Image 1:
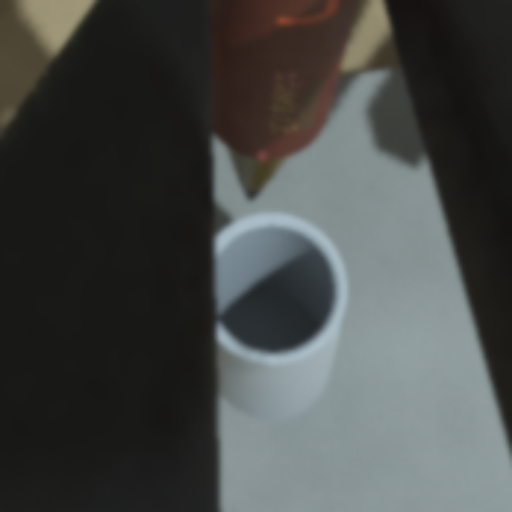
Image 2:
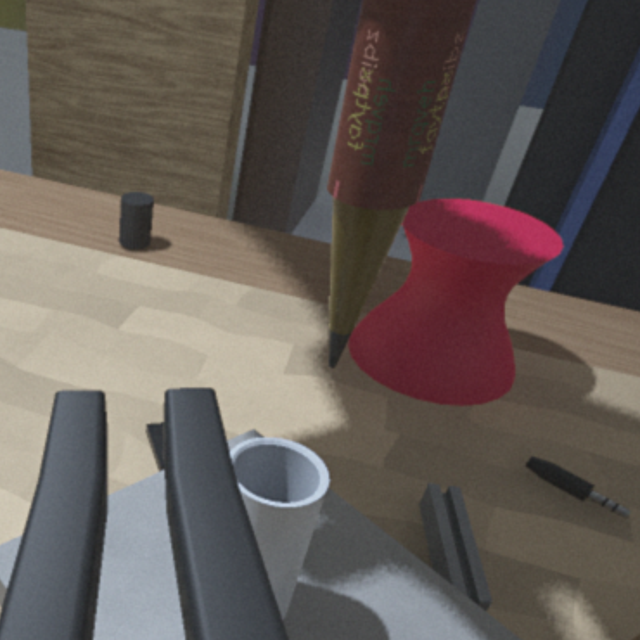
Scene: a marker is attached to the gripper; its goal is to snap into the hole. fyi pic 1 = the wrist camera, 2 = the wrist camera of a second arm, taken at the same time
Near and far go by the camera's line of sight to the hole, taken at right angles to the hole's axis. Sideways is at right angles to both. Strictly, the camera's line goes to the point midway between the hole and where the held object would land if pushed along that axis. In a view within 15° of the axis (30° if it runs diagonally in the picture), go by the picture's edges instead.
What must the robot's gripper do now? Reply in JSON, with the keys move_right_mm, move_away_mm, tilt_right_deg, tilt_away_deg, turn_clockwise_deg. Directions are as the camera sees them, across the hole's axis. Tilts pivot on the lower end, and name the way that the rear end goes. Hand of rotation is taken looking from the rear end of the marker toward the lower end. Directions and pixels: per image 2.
{"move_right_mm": -5.7, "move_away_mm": 0.8, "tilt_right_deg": 2, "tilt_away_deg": 2, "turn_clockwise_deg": 0}
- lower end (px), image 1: (250, 195)
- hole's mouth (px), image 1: (272, 286)
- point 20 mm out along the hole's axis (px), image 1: (273, 252)
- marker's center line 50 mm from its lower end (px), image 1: (272, 57)
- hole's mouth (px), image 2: (277, 470)
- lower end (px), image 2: (332, 365)
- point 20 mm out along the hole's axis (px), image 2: (293, 405)
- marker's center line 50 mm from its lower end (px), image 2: (390, 119)
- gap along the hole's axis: 33.0 mm
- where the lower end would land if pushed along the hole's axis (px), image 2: (299, 478)
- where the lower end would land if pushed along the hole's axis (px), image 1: (251, 258)

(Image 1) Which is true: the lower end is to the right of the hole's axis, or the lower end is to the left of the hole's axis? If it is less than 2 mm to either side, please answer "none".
left

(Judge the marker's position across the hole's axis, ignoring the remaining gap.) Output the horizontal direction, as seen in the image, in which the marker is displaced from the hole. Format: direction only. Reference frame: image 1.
left
